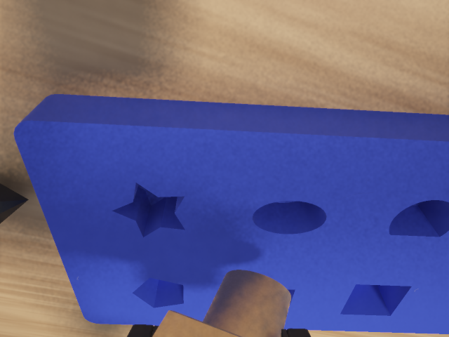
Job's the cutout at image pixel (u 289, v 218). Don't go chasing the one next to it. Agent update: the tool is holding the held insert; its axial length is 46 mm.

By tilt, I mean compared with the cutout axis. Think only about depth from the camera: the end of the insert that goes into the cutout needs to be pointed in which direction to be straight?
Toward the camera
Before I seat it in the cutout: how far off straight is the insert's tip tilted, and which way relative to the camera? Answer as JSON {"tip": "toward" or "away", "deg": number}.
{"tip": "away", "deg": 12}
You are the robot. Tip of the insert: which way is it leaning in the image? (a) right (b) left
a
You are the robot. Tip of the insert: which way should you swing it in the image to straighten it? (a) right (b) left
b
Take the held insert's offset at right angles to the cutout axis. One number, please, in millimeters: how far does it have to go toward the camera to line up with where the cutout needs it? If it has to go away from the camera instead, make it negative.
+13.0 mm
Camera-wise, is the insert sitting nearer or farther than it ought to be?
farther
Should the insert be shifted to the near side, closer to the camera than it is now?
Yes
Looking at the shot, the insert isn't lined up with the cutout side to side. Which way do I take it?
Right
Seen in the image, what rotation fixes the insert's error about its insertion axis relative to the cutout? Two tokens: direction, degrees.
clockwise 4
